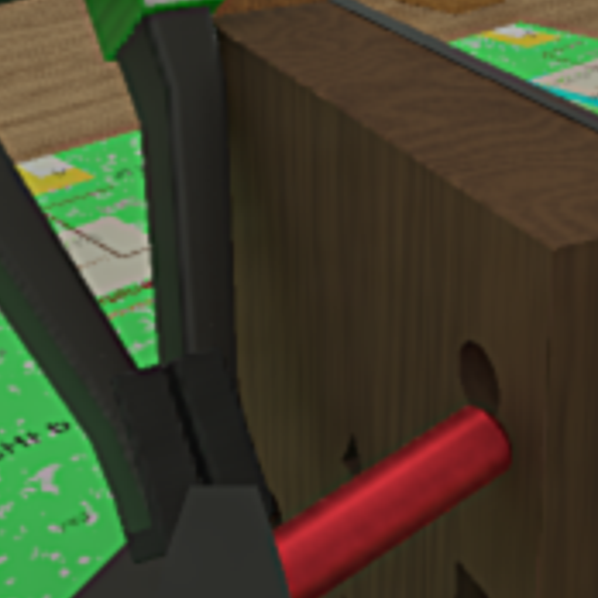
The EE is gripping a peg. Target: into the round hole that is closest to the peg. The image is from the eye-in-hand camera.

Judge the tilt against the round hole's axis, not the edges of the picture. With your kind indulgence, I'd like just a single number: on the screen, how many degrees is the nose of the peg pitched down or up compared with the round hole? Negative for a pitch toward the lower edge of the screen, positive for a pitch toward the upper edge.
+16.2°

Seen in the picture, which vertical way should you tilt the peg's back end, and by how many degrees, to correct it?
Up, 16.2°

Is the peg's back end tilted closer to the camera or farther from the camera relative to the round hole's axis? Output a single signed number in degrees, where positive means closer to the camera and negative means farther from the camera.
1.3

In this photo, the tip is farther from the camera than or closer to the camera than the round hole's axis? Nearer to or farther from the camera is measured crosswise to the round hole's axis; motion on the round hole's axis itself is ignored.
closer

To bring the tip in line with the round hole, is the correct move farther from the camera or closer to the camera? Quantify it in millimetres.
farther, 2.1 mm

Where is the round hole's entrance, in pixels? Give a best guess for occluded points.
(478, 380)

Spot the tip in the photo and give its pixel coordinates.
(494, 432)

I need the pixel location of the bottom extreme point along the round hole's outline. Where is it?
(489, 419)

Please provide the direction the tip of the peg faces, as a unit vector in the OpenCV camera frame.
[0.83, -0.41, 0.39]

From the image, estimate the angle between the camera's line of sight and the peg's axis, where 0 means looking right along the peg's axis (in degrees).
63.4°

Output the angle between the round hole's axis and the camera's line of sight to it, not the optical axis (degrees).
63.1°

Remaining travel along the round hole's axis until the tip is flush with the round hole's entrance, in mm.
1.0 mm

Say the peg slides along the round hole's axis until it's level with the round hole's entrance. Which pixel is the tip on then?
(501, 431)
